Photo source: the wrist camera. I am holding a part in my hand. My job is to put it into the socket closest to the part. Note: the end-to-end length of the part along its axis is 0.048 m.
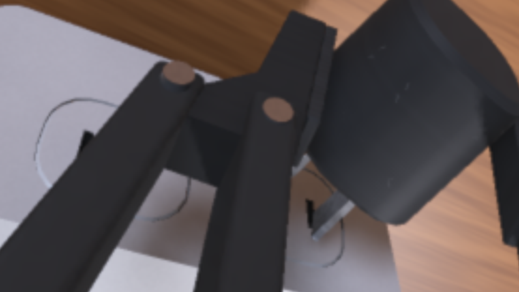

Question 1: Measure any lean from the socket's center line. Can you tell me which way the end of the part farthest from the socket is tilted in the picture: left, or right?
Right

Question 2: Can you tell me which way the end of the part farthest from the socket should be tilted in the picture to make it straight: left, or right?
Left

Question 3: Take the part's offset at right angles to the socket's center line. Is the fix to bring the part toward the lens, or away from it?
Away from the lens, 3.8 mm.

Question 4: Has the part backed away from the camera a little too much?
No

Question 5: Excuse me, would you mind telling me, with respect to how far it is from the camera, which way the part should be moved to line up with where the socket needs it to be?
Farther from the camera

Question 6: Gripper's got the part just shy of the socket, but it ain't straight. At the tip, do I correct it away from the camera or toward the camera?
Away

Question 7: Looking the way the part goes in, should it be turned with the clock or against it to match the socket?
Against it

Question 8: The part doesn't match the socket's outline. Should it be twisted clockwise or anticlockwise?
anticlockwise
